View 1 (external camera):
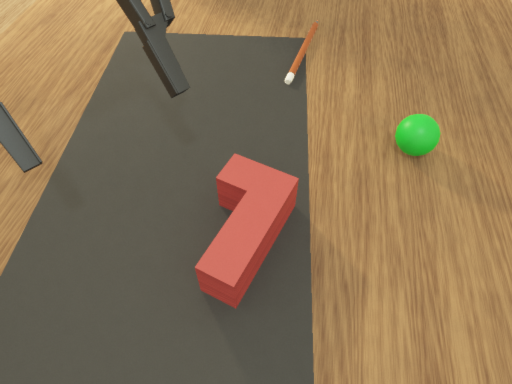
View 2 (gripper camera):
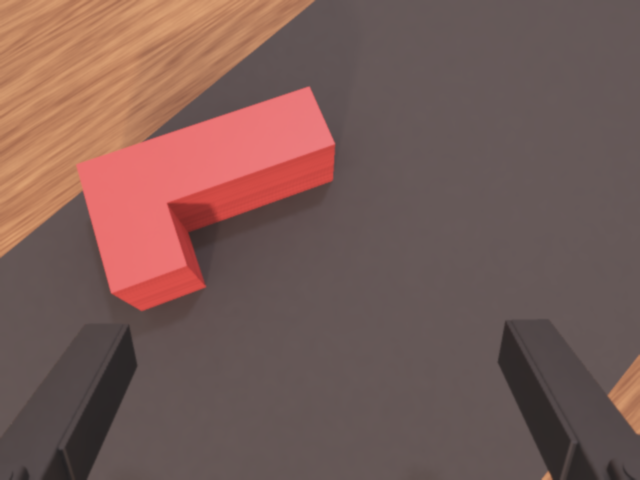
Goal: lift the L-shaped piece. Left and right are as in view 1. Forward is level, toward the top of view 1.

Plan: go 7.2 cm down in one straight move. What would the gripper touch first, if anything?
Nothing
